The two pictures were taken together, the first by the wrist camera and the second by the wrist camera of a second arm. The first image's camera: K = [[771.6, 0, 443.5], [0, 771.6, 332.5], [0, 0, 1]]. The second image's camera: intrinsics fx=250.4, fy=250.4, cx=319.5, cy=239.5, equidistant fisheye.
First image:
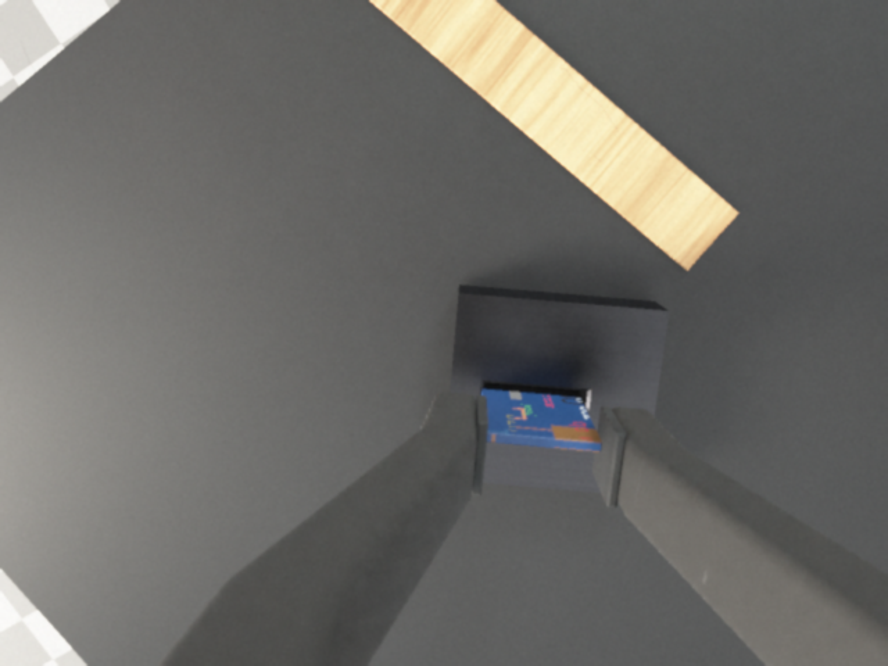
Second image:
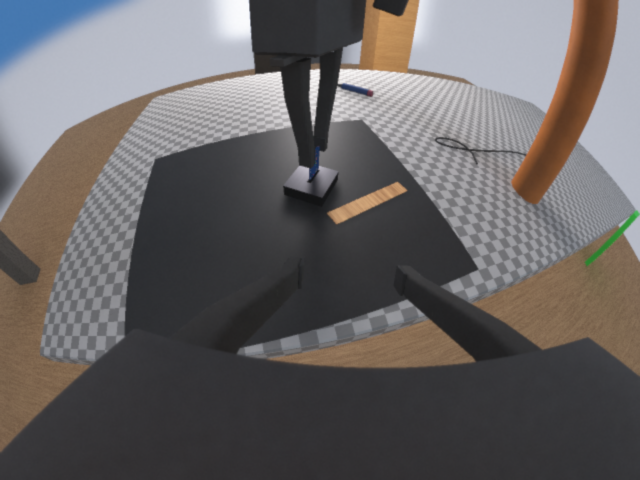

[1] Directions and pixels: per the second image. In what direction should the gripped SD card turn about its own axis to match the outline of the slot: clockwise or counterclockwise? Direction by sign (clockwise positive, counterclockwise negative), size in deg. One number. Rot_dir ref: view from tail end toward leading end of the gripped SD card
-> 0

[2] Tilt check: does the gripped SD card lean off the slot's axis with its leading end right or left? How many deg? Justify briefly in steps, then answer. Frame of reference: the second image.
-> Leading end at (313, 173)
10 mm back along its center line: (314, 166)
If it were straight, that would be at (314, 166)
The difference has a component of 0.0 px right
At about 0.87 px/mm, that's 0.0 / 0.87 = 0.0 mm
Its tail end leans asin(0.0 / 10) = 0° that way
Answer: 0°

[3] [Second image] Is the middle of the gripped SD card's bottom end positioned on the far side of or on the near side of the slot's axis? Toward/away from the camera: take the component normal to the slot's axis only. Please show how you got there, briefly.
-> The second image: leading end at (313, 173), slot at (313, 175)
The first image: leading end at (530, 397), slot at (535, 395)
Let g be the gap along the axis, d the offset away from the second image's camera, and s the offset to the right in the second image
s ≈ 0.5 mm
In the second image it looks 2.6 mm out along the axis: 0.78 g + 0.63 d = 2.6
In the first image it looks -1.2 mm across the axis (right is positive): -1.0 d - 0.03 s = -1.2
Solving: g = 2.4 mm, d = 1.2 mm
Answer: far side

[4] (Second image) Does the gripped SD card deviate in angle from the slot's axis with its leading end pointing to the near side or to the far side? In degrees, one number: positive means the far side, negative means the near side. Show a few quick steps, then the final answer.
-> Leading end at (313, 173)
10 mm back along its center line: (314, 166)
If it were straight, that would be at (314, 166)
The difference has a component of 0.0 px to the far side
At about 0.52 px/mm, that's 0.0 / 0.52 = 0.0 mm
Its tail end leans asin(0.0 / 10) = 0° that way
Answer: 0

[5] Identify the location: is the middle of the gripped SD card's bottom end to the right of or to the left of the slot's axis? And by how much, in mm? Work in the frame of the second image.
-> 0.5 mm right
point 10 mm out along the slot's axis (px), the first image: (538, 407)
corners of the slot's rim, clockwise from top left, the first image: (483, 382), (588, 391), (586, 407), (482, 398)
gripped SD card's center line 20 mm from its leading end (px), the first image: (537, 423)
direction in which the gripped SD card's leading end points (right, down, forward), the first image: [0.03, -0.21, 0.98]
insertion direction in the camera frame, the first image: [0.03, -0.21, 0.98]
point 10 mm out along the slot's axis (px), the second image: (313, 169)
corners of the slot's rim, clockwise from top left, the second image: (316, 169), (319, 170), (310, 182), (307, 181)
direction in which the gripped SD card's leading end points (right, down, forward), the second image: [-0.03, 0.59, 0.81]
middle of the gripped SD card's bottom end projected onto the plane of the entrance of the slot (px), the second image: (313, 175)
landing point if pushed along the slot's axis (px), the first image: (529, 394)

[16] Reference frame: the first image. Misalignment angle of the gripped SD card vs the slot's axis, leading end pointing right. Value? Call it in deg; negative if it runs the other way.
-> 0

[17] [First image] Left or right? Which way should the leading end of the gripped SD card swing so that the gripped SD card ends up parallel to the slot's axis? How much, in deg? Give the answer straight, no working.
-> 0°
